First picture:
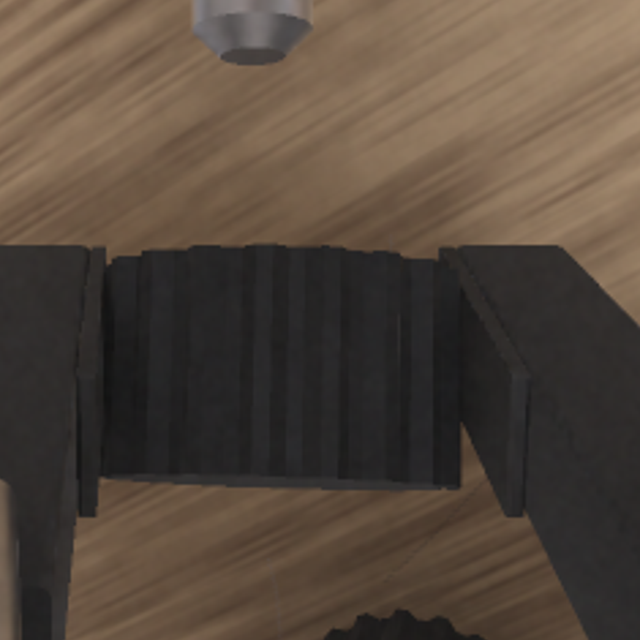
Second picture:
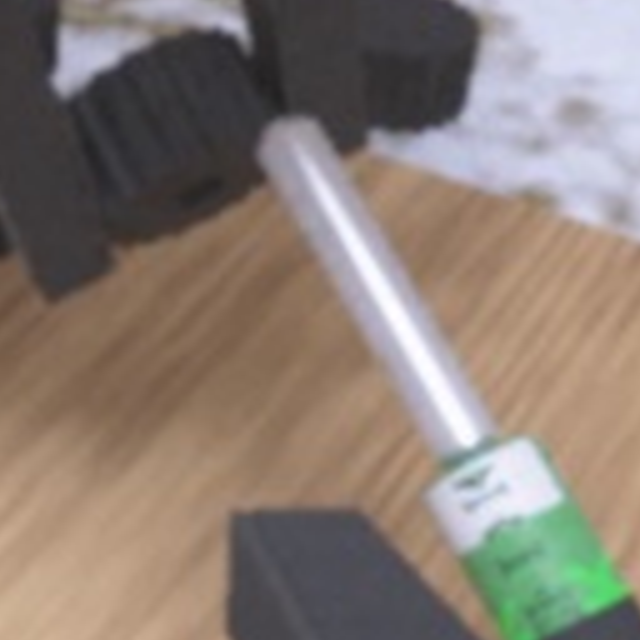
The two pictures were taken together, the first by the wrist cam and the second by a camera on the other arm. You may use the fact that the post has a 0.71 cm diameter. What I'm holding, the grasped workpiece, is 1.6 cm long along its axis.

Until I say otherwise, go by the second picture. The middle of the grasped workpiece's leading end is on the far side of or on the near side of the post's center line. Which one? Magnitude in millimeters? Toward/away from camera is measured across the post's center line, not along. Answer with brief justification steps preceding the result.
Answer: The second picture: leading end at [199, 192], post at [279, 126]
The first picture: leading end at [281, 272], post at [252, 56]
Let g be the gap along the axis, d the offset away from the second picture's camera, and s the offset to the right in the second picture
s ≈ -11.6 mm
In the second picture it looks -1.9 mm out along the axis: 0.96 g - 0.29 d - 0.01 s = -1.9
In the first picture it looks 16.3 mm out along the axis: 0.96 g + 0.26 d - 0.08 s = 16.3
Solving: g = 7.5 mm, d = 31.6 mm
Final answer: 31.6 mm to the far side
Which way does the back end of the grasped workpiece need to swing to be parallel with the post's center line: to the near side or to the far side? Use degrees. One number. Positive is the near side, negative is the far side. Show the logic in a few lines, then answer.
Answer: Leading end at [199, 192]
10 mm back along its center line: [163, 125]
If it were straight, that would be at [161, 126]
The difference has a component of 0.6 px to the far side
At about 2.56 px/mm, that's 0.6 / 2.56 = 0.2 mm
Its back end leans asin(0.2 / 10) = 1° that way, so its leading end points to the near side
Final answer: 1
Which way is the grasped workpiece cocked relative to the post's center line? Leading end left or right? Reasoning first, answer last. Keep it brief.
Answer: Leading end at [199, 192]
10 mm back along its center line: [163, 125]
If it were straight, that would be at [161, 126]
The difference has a component of 2.3 px right
At about 8.06 px/mm, that's 2.3 / 8.06 = 0.3 mm
Its back end leans asin(0.3 / 10) = 2° that way, so its leading end points left
Final answer: Left
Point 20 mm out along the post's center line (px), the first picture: [257, 399]
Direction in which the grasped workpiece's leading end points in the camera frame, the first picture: [0.03, -0.98, 0.20]
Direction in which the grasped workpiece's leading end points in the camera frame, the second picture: [0.41, 0.87, -0.26]
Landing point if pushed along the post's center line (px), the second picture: [227, 242]
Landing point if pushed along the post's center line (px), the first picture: [280, 176]
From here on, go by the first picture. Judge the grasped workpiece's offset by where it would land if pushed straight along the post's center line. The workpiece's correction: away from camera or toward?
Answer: Toward the camera.
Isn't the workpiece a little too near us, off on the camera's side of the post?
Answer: No
